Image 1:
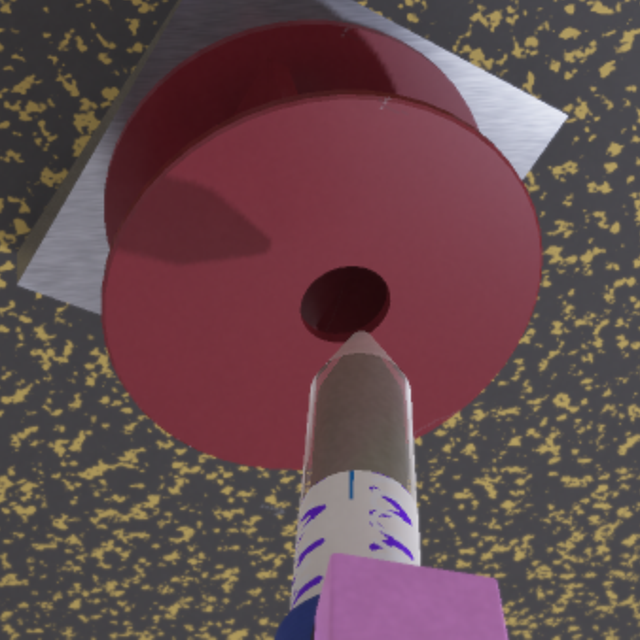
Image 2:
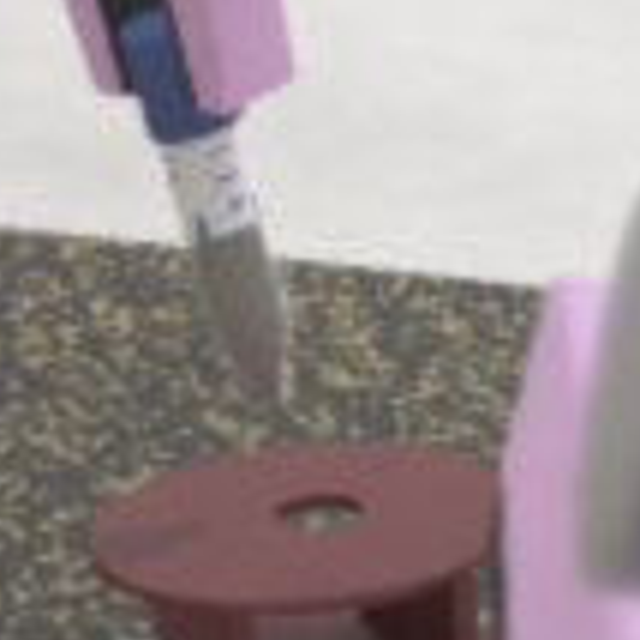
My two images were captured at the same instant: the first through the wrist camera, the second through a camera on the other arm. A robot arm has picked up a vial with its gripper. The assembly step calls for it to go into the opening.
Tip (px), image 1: (361, 341)
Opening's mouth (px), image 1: (345, 305)
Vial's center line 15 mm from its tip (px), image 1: (359, 435)
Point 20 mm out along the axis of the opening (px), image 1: (382, 417)
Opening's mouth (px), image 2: (318, 510)
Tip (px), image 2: (273, 401)
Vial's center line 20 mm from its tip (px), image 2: (233, 258)
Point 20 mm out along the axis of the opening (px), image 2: (307, 356)
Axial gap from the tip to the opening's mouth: 14 mm
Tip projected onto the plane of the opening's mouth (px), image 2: (280, 506)
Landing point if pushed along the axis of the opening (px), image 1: (337, 270)
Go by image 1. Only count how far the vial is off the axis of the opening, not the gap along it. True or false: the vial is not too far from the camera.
True
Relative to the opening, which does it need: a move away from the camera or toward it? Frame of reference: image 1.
away
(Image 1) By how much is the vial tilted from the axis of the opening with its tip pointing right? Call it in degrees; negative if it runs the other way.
11
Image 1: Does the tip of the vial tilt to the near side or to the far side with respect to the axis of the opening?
Far side
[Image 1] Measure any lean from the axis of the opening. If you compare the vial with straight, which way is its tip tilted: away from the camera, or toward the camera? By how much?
Away from the camera, 6 degrees
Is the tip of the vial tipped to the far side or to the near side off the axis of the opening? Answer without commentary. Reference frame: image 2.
Far side
